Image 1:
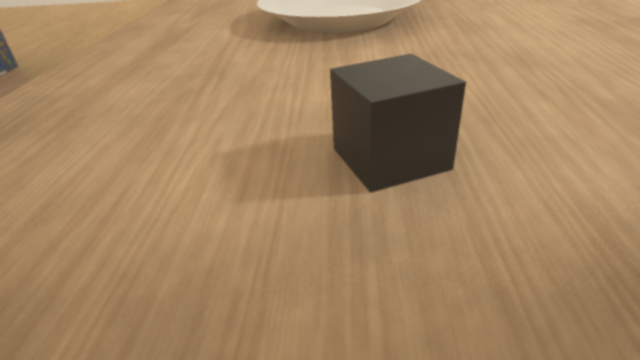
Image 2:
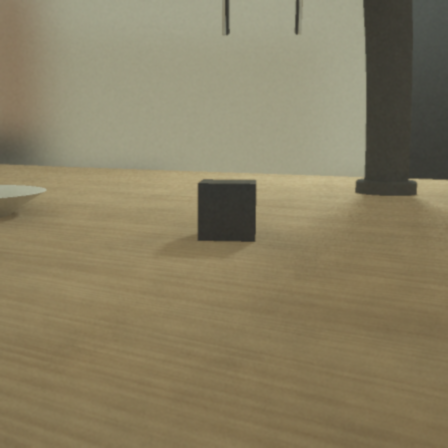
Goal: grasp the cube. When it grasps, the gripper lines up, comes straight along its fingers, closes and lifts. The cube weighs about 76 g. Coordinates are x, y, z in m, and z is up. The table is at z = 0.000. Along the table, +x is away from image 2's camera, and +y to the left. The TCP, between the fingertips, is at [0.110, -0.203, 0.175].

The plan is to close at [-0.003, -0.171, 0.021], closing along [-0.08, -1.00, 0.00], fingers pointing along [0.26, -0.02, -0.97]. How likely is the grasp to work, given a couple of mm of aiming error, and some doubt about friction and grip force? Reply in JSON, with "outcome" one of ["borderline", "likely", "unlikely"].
{"outcome": "likely"}
